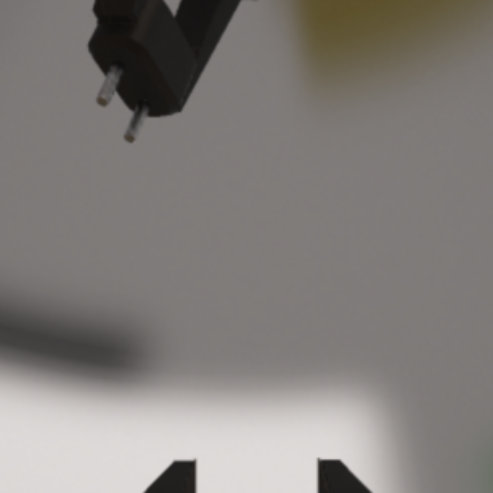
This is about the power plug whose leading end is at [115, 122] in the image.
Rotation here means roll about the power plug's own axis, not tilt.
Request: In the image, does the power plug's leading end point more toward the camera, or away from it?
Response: Toward
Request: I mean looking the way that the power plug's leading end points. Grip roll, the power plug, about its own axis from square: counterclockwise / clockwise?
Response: Clockwise
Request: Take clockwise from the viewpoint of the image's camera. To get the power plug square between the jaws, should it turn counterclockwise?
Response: No
